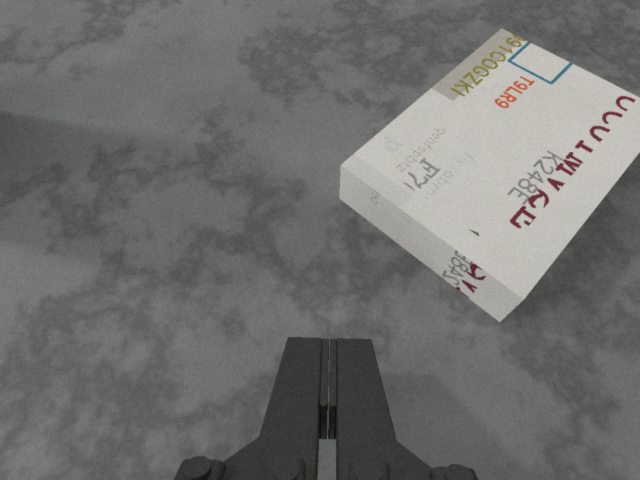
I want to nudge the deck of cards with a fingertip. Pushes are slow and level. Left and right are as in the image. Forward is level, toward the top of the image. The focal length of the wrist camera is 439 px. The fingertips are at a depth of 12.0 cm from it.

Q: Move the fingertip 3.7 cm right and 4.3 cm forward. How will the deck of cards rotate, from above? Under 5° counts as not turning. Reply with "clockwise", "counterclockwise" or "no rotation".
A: no rotation

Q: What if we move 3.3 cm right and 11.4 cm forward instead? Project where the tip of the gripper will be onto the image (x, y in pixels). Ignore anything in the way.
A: [408, 67]
